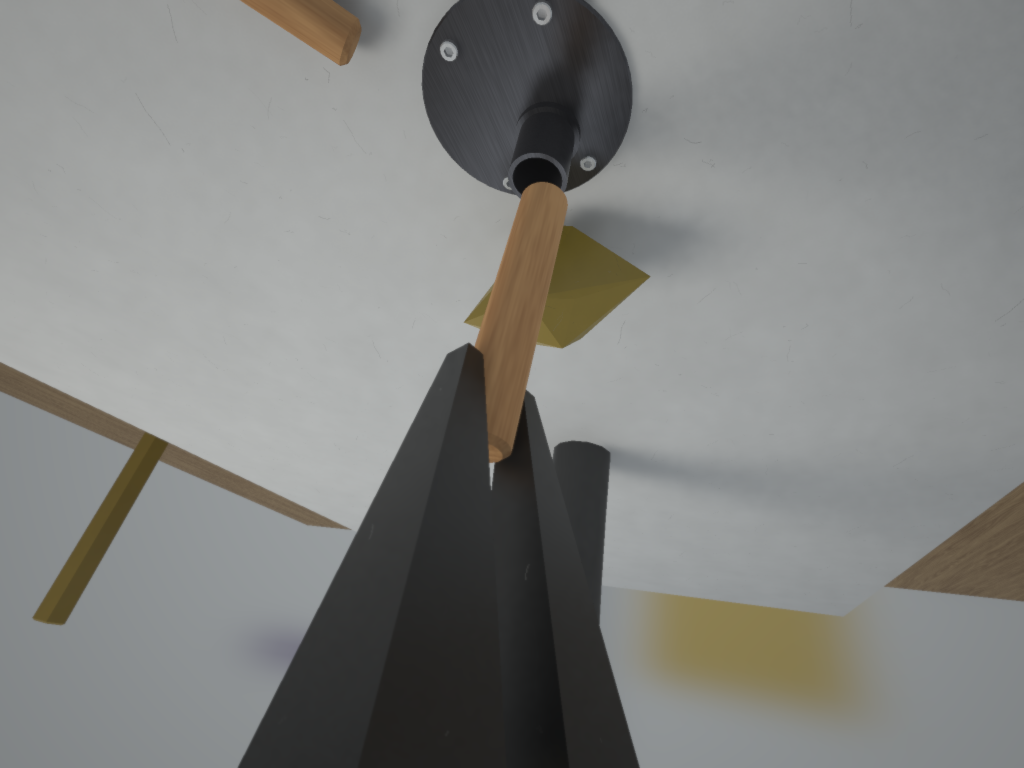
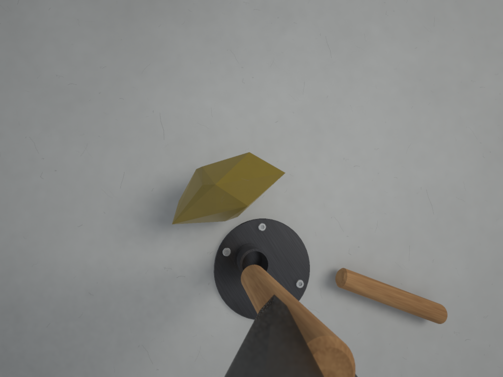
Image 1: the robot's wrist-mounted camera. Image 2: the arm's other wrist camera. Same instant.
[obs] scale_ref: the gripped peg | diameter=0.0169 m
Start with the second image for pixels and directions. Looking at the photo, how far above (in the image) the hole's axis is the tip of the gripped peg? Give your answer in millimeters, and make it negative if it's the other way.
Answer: -5.5

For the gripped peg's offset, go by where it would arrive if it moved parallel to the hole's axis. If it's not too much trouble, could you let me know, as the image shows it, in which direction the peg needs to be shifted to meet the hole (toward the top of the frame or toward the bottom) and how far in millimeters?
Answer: Toward the top of the frame, 5.5 mm

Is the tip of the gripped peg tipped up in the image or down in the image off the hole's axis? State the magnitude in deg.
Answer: up, 2°

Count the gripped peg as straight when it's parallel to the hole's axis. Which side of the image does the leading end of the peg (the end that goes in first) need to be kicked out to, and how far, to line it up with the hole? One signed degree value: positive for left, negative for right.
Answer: -2°
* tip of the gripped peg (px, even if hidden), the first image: [545, 200]
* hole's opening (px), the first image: [537, 180]
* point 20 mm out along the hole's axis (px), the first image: [529, 215]
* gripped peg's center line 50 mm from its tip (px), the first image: [517, 302]
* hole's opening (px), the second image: [255, 264]
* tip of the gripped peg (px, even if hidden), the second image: [253, 277]
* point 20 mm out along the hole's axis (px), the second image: [260, 269]
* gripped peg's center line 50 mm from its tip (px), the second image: [273, 304]
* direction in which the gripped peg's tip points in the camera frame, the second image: [-0.18, 0.12, 0.98]
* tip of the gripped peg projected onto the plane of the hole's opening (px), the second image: [249, 272]
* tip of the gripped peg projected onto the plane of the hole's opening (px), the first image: [551, 171]

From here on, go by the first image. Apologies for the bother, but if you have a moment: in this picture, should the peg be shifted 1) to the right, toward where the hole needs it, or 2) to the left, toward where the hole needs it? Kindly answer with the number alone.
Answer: 2

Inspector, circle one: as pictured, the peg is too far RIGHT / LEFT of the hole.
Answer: Right
